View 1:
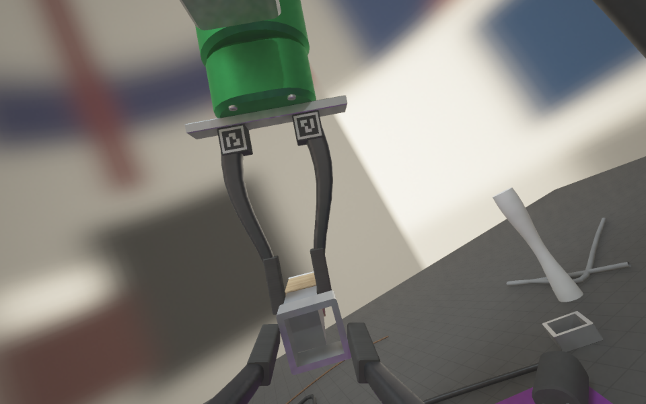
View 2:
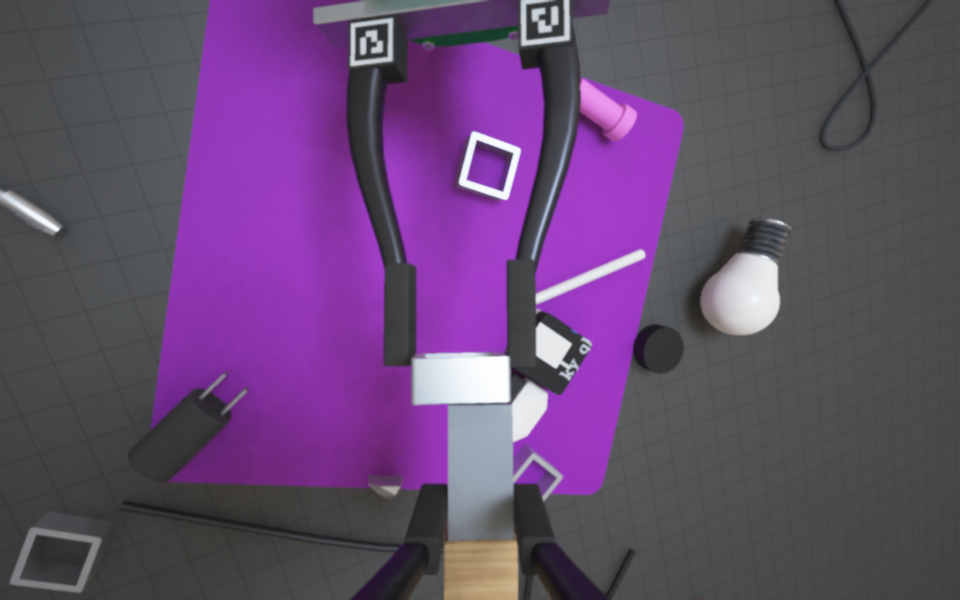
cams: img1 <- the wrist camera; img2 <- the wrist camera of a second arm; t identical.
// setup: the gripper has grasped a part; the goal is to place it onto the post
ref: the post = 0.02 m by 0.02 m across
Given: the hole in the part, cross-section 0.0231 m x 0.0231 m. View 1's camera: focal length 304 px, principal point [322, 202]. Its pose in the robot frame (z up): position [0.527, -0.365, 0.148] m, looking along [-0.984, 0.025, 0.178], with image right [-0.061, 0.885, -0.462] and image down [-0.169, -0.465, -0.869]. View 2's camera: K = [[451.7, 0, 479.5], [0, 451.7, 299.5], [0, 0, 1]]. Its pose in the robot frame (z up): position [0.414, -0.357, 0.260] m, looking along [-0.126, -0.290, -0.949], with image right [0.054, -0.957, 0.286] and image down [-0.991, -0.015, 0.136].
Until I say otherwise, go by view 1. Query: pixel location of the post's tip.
[303, 331]
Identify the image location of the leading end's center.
[313, 325]
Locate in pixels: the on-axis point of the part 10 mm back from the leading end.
[314, 333]
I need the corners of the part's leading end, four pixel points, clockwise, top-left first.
[278, 305], [333, 289], [348, 344], [293, 360]
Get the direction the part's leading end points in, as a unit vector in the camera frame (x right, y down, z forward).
[-0.04, 0.00, 1.00]
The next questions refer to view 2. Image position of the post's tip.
[478, 400]
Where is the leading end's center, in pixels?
[460, 396]
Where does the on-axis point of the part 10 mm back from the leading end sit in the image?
[459, 365]
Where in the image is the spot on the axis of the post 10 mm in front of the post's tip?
[478, 369]
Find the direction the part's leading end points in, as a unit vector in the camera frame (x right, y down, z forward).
[0.02, 1.00, -0.06]
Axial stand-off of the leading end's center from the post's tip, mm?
1.7 mm
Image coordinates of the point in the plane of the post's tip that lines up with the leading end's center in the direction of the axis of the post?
[460, 401]
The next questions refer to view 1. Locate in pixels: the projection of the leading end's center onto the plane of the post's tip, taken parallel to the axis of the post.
[313, 323]
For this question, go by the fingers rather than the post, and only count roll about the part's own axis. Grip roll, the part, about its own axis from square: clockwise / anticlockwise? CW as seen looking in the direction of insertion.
anticlockwise
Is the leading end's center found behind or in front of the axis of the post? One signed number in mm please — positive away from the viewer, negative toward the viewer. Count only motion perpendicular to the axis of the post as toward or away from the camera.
-4.0
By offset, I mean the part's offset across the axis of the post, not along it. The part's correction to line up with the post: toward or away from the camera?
Away
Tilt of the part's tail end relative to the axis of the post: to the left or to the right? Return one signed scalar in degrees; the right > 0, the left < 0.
1
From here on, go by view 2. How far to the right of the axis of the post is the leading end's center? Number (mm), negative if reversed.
-6.1
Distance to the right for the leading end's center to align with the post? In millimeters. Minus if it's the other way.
6.1
